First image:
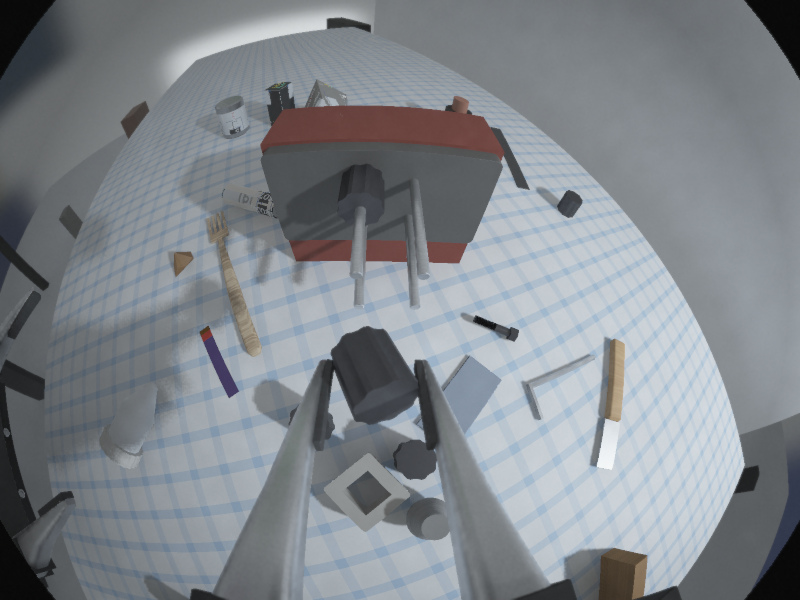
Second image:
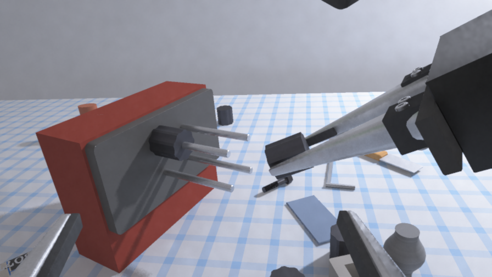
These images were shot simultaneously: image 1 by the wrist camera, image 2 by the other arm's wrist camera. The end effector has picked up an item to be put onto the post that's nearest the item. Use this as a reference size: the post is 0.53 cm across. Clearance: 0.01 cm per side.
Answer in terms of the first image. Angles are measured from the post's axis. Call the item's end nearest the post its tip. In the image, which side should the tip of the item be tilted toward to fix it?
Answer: Right
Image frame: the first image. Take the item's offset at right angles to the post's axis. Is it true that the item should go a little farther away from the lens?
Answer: No
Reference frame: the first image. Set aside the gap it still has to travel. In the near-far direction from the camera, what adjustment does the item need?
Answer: Move it nearer the camera.
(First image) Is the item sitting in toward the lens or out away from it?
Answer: out
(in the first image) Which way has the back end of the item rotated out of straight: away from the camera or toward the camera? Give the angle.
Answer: Toward the camera, 25°
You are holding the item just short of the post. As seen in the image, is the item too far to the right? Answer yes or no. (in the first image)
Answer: Yes
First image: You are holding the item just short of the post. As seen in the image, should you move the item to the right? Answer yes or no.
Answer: No
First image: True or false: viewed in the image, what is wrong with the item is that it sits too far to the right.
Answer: True
